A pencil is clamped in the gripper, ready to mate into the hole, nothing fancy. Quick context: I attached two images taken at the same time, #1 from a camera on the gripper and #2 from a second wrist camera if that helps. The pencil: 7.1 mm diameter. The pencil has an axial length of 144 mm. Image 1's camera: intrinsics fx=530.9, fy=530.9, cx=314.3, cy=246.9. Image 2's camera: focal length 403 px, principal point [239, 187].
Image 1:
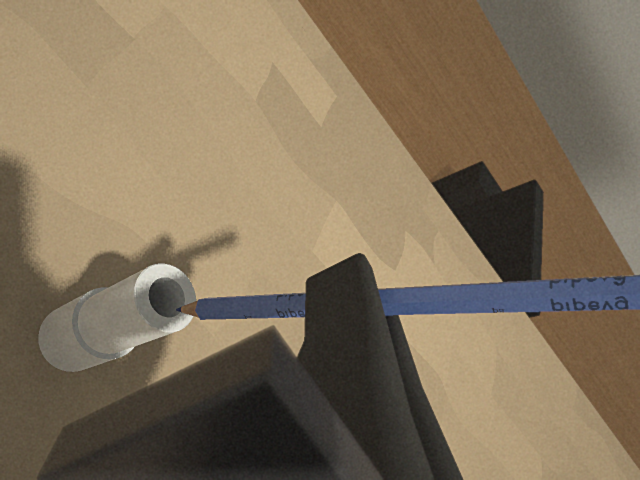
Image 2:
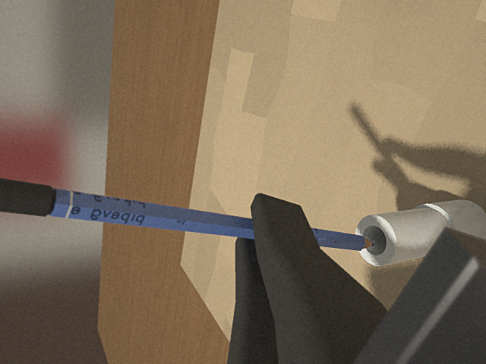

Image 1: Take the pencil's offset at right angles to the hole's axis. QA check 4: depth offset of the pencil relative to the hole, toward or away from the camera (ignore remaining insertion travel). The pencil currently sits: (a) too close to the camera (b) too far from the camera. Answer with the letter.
a
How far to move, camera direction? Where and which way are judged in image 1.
3.7 mm away from the camera.
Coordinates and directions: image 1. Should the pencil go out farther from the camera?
Yes
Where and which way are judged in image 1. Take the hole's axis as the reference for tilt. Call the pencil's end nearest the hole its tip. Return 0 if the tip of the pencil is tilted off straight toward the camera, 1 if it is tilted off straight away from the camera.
0
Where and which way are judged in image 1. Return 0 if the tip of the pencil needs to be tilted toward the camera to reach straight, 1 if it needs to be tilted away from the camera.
1
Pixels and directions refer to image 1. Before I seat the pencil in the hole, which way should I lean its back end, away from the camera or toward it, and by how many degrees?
Toward the camera, by 6 degrees.
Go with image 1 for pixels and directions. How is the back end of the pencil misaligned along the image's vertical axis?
Tilted down
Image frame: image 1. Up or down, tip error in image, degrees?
Up 14°
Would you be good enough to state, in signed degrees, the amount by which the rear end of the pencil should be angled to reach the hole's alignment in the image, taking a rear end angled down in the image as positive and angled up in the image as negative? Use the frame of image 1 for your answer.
-14°
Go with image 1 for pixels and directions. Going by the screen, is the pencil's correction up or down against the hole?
The correction is up on the screen.
